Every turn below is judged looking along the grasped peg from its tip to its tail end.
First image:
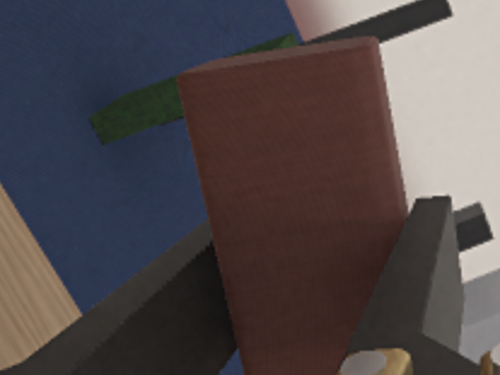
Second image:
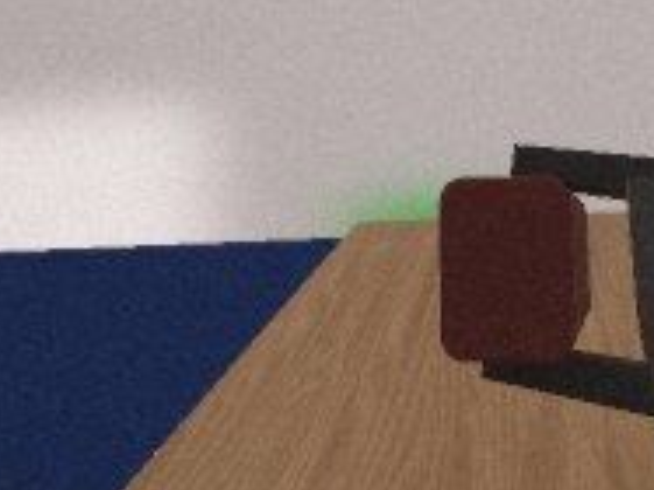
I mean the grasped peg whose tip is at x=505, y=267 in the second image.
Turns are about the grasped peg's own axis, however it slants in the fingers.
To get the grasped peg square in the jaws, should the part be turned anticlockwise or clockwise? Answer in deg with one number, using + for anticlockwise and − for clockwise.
-10

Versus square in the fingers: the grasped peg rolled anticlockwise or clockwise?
Anticlockwise
